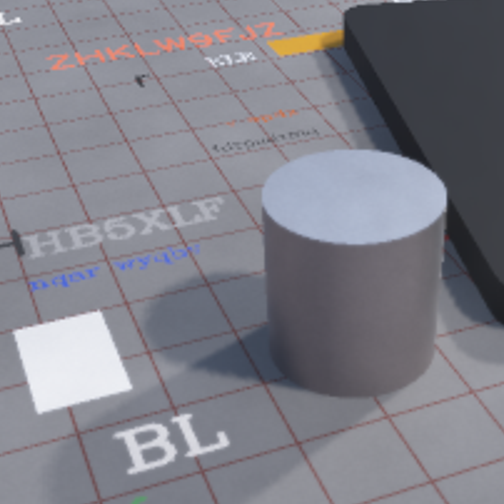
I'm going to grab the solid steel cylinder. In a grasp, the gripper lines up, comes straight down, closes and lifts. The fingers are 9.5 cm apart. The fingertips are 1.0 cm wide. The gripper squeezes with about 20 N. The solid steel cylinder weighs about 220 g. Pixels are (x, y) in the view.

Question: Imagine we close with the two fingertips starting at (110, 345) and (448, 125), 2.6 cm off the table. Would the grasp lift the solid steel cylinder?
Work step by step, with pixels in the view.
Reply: Way in: clear.
The fingers overlap it by 0.7 cm from their tips.
Width at the pads: 3.1 cm
Once gripped, the pads press on it about 10° from head-on.
Weight: about 220 g
Center of mass: (353, 272), 0.9 cm horizontally from the middle of where it's gripped
The pads can hold that.
Answer: Yes
